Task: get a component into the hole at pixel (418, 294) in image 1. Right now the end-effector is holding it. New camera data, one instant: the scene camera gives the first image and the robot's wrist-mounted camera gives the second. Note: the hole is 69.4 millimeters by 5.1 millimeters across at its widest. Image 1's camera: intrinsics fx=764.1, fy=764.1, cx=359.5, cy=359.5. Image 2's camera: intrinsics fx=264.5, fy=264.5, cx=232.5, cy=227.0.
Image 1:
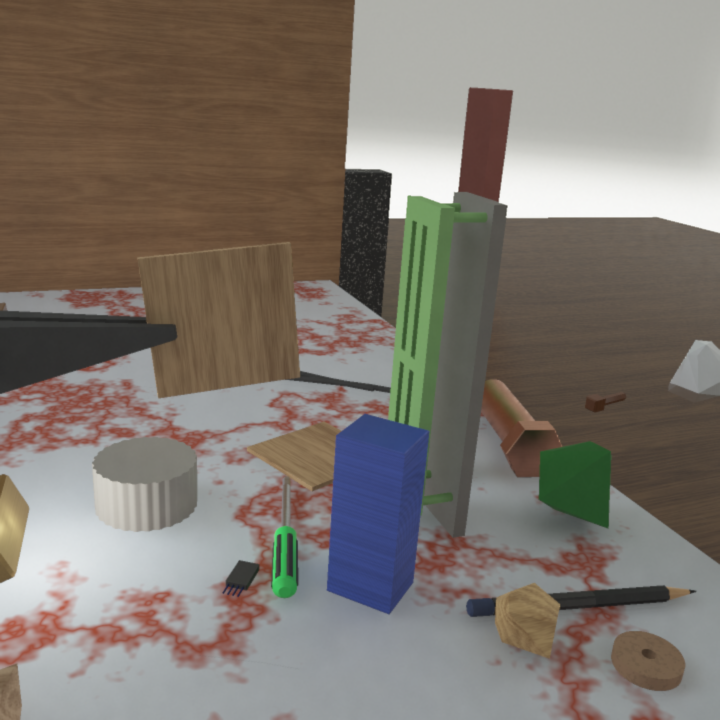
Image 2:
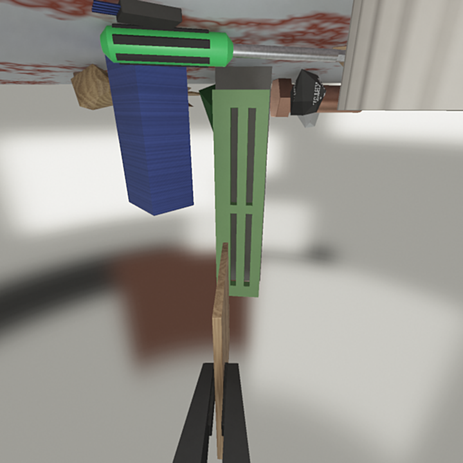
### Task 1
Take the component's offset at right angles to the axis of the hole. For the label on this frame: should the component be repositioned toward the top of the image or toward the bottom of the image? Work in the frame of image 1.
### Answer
Top
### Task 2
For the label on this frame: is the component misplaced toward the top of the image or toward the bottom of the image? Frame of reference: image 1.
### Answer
Bottom
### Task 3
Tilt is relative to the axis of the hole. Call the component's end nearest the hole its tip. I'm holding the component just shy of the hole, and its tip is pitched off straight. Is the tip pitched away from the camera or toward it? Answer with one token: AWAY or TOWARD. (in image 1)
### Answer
TOWARD
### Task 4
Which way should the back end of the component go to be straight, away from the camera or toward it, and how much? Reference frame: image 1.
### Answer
Toward the camera, 6 degrees.
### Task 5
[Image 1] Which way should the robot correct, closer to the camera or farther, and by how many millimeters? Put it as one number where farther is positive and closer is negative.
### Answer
-3.2 mm
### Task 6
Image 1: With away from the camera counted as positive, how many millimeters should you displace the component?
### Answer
-3.2 mm
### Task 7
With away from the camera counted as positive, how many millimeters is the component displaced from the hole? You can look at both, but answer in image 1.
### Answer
3.2 mm
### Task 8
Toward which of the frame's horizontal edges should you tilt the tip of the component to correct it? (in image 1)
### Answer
Toward the bottom edge
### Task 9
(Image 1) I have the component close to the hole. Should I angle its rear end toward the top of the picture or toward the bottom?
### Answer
Top
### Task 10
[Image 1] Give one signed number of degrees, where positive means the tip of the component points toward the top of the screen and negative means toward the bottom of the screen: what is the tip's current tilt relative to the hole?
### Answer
5
